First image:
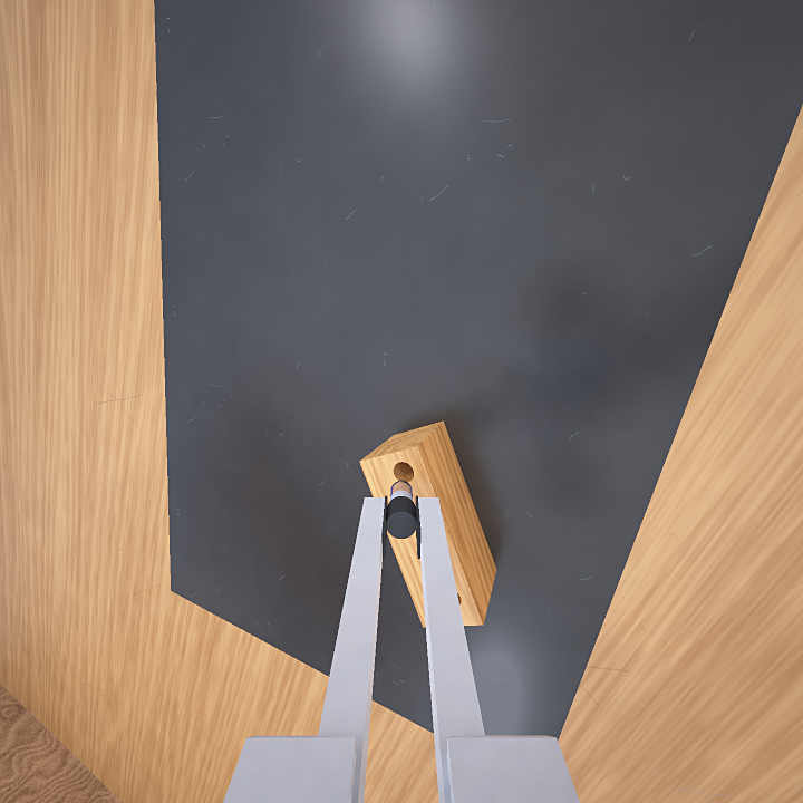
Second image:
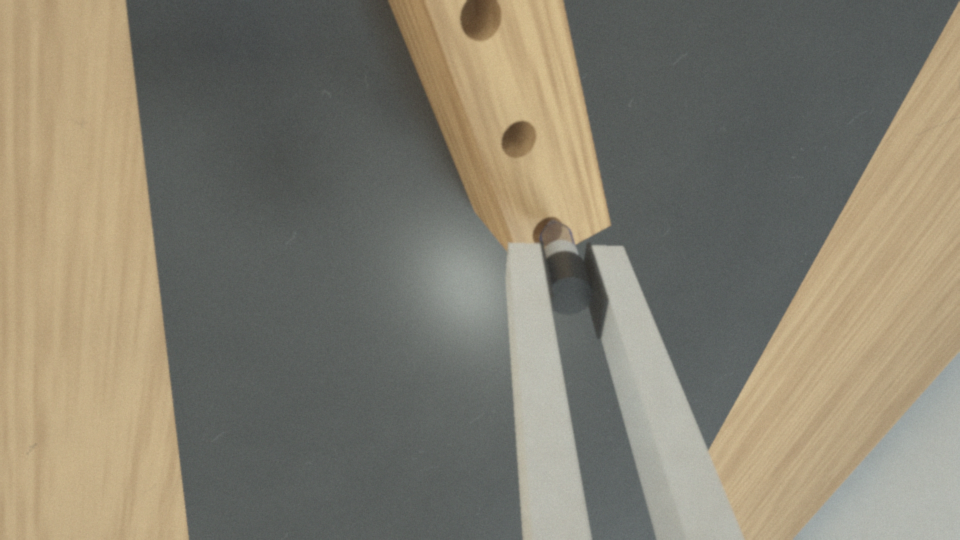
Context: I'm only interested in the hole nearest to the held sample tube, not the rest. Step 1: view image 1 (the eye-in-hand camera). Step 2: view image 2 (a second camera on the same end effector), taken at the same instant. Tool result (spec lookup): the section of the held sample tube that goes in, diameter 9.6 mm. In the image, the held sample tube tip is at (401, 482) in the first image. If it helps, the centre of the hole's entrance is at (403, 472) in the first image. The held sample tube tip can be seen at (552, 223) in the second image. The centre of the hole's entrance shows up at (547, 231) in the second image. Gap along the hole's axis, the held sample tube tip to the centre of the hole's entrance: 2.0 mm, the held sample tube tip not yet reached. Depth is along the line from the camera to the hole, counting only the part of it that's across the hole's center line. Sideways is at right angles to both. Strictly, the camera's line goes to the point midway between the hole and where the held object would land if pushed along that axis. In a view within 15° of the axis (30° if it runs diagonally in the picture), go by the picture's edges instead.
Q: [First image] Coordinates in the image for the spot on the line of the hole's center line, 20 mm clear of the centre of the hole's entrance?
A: (386, 490)

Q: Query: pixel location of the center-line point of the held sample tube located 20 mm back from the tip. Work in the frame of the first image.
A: (401, 502)

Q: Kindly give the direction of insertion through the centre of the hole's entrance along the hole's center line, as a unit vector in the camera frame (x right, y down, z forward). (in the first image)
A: [0.37, -0.22, 0.90]

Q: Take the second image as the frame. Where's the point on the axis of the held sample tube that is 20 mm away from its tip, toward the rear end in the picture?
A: (560, 258)

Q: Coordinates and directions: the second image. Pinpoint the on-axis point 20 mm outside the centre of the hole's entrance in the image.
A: (580, 265)

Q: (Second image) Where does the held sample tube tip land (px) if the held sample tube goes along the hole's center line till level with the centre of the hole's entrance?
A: (549, 220)

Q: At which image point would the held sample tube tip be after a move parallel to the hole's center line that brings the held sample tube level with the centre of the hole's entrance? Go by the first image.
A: (403, 480)

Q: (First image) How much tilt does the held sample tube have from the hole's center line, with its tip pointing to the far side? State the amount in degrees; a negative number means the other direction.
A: 14

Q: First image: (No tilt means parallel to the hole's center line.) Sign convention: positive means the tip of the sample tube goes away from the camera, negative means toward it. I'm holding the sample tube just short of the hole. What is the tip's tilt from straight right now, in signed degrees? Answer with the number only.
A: 14

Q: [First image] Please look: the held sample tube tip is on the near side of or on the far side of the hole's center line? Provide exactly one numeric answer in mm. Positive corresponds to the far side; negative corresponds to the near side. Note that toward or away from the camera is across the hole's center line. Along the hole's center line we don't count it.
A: 3.4

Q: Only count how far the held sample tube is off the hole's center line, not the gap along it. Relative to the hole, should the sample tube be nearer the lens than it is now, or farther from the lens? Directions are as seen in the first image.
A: Nearer
